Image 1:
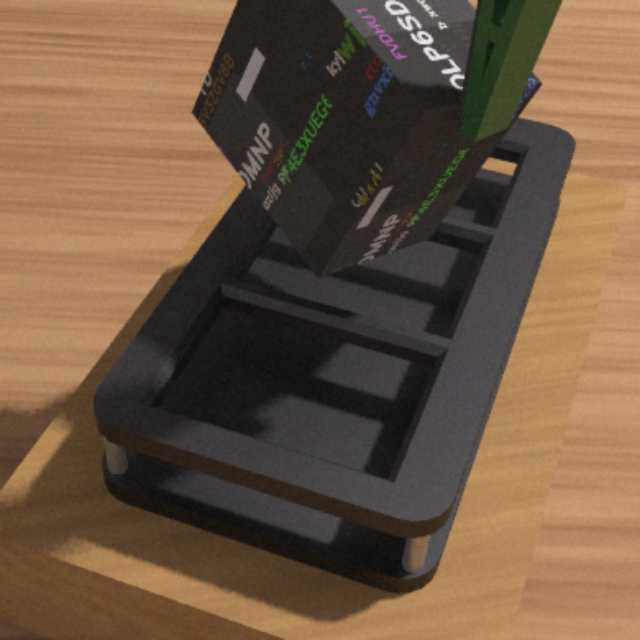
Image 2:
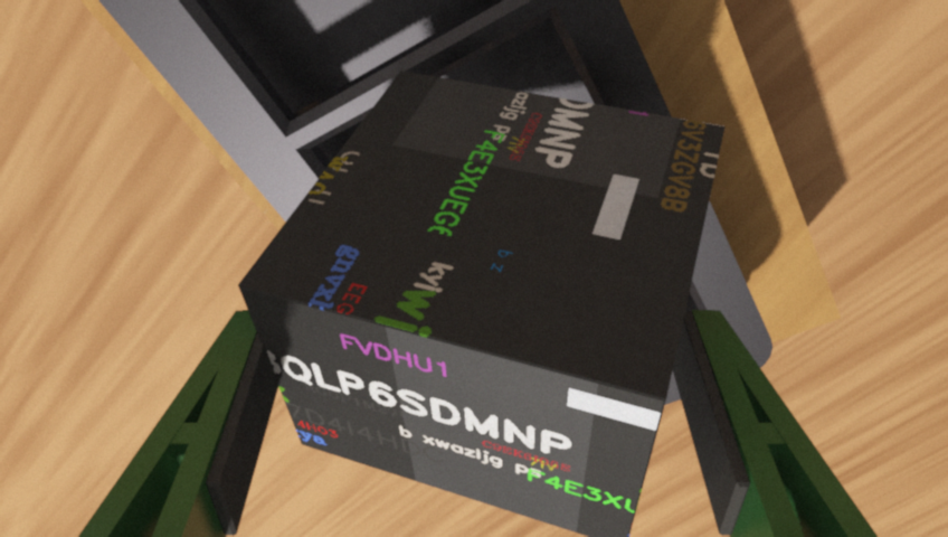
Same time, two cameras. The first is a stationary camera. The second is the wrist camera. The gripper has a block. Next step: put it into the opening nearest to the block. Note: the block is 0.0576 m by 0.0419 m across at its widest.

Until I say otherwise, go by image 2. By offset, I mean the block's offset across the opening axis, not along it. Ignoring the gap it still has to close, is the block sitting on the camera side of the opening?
Yes

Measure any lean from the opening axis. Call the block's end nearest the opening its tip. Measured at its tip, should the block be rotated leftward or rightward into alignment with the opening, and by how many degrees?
Leftward, 19.2°

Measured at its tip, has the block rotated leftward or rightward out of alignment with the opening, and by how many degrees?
Rightward, 19.2°

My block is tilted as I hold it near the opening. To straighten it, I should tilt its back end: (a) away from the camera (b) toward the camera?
b

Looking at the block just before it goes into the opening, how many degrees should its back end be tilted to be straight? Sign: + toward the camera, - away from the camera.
+10.1°

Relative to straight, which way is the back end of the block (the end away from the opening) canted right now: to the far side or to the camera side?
Far side

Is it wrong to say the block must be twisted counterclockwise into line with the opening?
No

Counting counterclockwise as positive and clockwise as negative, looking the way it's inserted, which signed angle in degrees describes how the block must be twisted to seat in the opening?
29.6°

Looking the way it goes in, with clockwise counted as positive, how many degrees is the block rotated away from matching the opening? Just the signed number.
+29.6

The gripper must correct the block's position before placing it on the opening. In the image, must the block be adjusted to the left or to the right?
To the left

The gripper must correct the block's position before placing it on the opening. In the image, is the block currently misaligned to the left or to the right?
To the right

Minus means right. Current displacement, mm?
-15 mm
